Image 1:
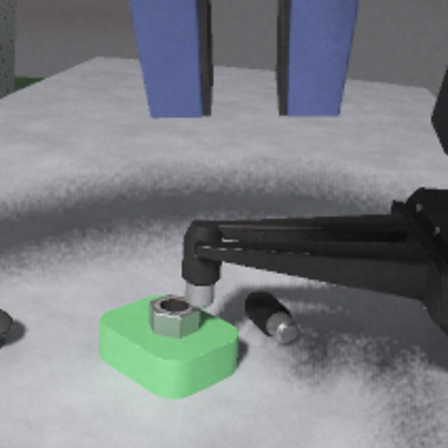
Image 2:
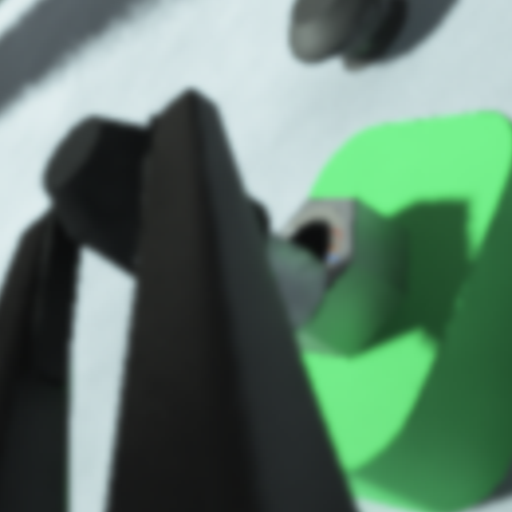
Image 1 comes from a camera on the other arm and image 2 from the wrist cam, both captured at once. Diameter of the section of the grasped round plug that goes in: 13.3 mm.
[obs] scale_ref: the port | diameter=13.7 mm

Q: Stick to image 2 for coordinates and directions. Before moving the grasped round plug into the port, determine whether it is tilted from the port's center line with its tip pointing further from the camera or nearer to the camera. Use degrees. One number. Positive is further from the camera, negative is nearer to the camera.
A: 1
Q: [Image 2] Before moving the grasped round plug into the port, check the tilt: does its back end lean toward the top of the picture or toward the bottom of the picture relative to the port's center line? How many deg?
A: up, 1 degree
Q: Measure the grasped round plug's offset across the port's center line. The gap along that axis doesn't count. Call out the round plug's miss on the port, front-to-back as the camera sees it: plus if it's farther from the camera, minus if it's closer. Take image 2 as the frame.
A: -10 mm
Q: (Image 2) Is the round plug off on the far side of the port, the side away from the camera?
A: No
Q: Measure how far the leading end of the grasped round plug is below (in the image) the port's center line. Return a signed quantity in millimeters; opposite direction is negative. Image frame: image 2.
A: 6
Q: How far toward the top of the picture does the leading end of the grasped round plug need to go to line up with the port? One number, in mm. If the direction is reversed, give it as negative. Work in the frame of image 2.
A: 6
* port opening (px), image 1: [174, 305]
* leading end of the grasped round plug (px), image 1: [199, 304]
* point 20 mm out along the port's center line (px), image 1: [176, 265]
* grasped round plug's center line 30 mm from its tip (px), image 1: [203, 243]
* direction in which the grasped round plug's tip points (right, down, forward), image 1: [-0.08, 0.95, 0.29]
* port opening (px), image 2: [300, 258]
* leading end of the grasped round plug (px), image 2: [301, 306]
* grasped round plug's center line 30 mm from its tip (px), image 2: [128, 193]
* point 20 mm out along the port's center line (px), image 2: [192, 189]
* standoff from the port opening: 1 mm
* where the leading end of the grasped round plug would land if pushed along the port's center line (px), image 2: [308, 311]
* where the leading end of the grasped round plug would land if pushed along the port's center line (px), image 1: [198, 307]
